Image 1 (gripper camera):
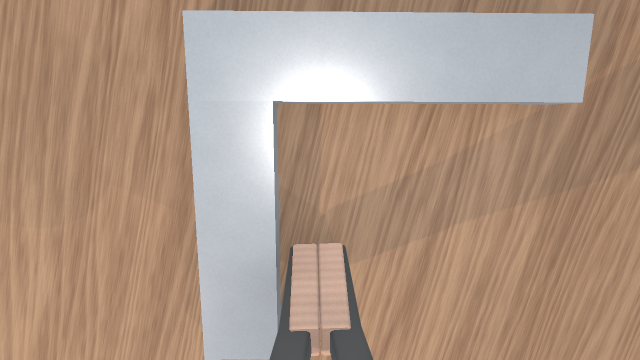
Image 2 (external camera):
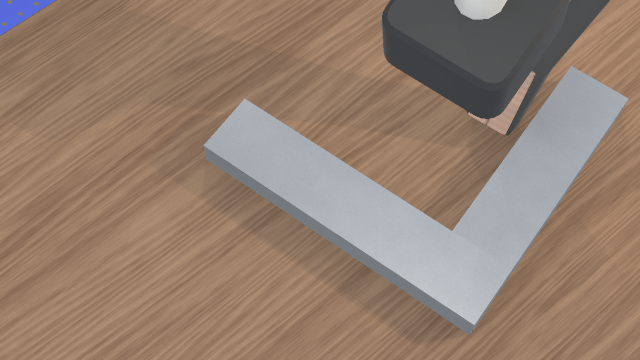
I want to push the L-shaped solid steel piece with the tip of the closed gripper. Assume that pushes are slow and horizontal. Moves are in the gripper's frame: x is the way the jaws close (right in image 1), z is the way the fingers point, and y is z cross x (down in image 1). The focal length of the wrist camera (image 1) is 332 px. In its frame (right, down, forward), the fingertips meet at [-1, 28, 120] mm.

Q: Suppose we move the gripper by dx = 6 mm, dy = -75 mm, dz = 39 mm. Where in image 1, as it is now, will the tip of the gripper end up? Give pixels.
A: [330, 7]

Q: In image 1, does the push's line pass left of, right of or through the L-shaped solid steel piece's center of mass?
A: Through it

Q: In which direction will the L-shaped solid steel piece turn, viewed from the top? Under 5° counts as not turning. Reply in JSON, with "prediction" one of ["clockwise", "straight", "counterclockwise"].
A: {"prediction": "straight"}

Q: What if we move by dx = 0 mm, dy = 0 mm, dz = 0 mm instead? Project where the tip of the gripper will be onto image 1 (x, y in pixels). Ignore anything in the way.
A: [318, 258]

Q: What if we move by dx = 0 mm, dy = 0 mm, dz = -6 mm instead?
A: [318, 270]

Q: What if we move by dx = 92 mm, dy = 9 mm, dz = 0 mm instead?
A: [557, 267]

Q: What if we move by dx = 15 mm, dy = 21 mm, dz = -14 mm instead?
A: [359, 323]

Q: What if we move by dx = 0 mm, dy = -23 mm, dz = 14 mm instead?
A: [316, 185]
